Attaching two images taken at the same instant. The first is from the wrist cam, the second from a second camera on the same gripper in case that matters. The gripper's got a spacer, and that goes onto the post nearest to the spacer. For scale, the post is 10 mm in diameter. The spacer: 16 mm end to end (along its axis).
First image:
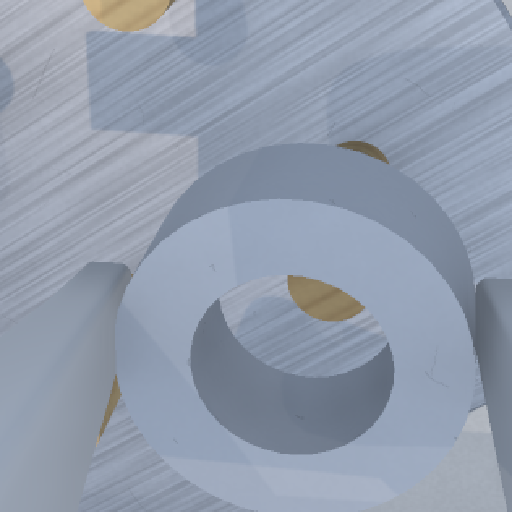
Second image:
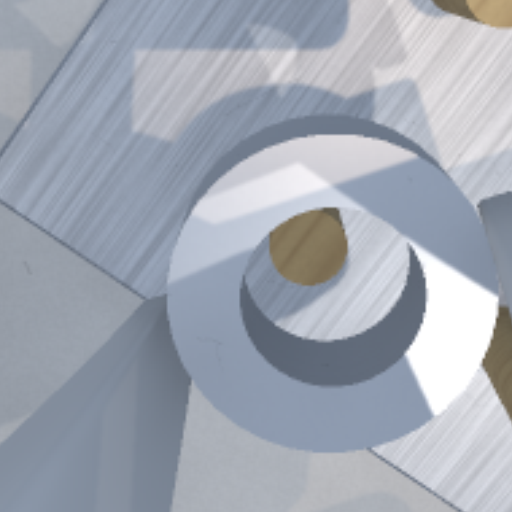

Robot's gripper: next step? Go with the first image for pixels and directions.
It's lined up and straight, so push it straight on.
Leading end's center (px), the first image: (309, 296)
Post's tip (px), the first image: (330, 282)
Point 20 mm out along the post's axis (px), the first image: (310, 370)
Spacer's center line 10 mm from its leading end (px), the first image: (298, 340)
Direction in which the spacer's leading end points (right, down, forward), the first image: [0.13, -0.41, 0.90]
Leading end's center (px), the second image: (326, 261)
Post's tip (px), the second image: (308, 247)
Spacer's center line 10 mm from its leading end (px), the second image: (330, 284)
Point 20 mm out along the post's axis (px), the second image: (315, 293)
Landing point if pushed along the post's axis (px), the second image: (324, 249)
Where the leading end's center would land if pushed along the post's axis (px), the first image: (315, 274)
